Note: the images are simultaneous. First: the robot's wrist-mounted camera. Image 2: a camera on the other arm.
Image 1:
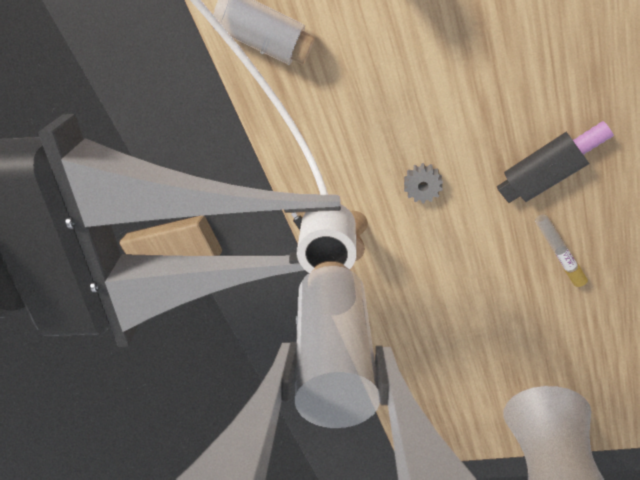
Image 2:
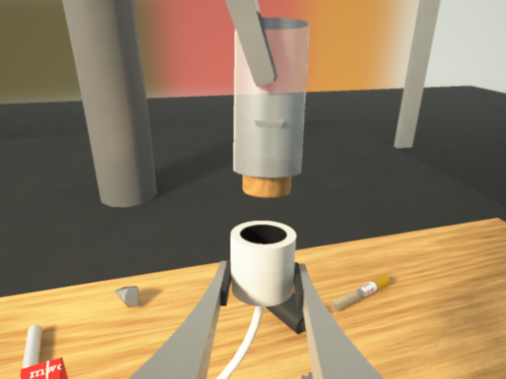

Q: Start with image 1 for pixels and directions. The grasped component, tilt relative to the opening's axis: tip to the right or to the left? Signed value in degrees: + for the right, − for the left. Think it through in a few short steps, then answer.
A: Tip at (330, 279)
50 mm back along its center line: (336, 379)
If it were straight, that would be at (325, 378)
The difference has a component of 10.7 px to the right
At about 3.26 px/mm, that's 10.7 / 3.26 = 3.3 mm
Its tail end leans asin(3.3 / 50) = 4° that way, so its tip points to the left
Final answer: -4
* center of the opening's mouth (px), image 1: (326, 254)
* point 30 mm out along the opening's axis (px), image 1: (323, 299)
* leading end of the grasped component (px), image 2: (266, 191)
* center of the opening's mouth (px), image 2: (263, 233)
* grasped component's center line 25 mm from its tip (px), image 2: (268, 123)
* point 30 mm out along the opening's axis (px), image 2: (265, 157)
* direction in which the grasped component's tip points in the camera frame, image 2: [-0.02, 0.97, 0.26]
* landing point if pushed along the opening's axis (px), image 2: (265, 231)
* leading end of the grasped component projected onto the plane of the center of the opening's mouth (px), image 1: (332, 255)
